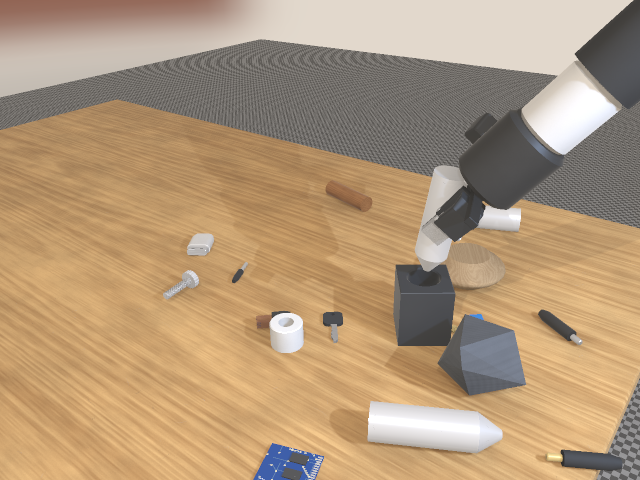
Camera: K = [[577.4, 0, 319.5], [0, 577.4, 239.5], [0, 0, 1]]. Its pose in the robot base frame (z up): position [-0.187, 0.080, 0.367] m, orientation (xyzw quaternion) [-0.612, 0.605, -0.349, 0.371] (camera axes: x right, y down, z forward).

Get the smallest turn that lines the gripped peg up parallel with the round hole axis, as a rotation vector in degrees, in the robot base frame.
[-8, 2, 0]
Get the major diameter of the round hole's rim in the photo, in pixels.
33
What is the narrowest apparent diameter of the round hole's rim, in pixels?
17
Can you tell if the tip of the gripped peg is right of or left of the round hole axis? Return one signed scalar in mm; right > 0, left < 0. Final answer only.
2.1
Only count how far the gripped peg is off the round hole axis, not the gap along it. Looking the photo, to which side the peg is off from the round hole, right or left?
Right
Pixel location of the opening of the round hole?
[423, 276]
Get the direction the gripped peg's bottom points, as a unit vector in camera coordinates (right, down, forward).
[-0.12, 0.85, 0.52]
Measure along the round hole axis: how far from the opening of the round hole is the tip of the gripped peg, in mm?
8.0 mm
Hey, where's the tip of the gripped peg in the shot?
[426, 269]
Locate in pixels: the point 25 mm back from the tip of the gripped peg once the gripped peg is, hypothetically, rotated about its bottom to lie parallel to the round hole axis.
[428, 245]
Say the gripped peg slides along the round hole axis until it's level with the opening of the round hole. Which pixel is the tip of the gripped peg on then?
[426, 276]
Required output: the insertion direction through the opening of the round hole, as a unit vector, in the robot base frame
[0.00, 0.00, -1.00]
